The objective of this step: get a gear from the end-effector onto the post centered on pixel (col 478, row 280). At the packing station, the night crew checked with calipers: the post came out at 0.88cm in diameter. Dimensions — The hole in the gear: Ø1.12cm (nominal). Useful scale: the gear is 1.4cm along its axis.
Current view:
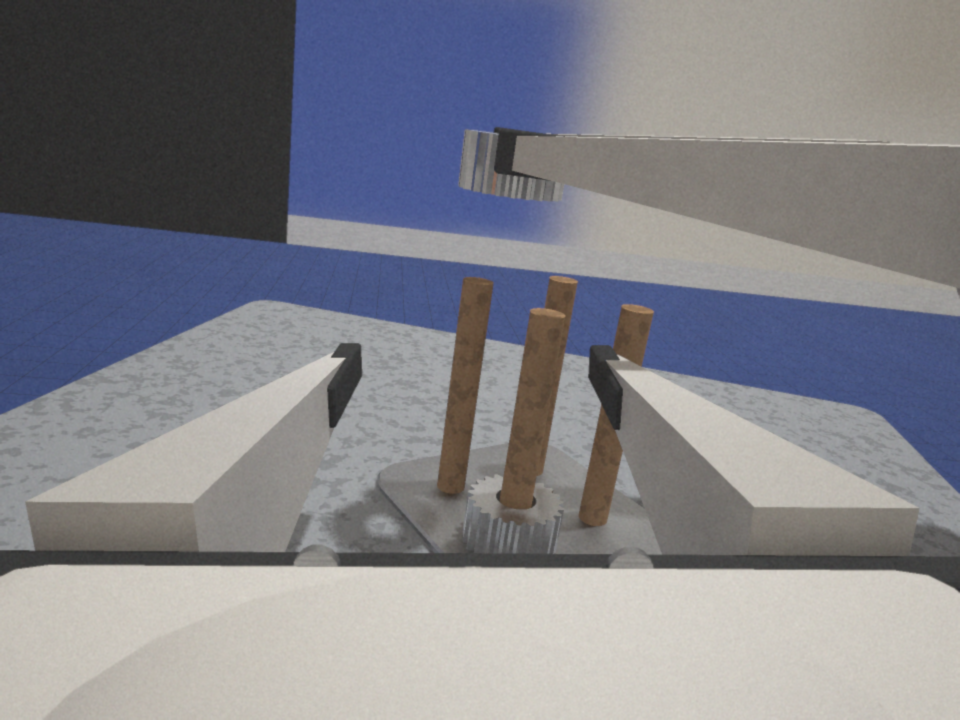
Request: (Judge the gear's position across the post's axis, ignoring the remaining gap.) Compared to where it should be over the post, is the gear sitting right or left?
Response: right

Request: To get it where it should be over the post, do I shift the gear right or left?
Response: left

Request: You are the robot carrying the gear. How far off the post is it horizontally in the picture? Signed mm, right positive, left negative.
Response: +5 mm

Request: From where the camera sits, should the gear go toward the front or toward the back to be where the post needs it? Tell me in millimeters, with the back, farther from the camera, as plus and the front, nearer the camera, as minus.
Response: +12 mm
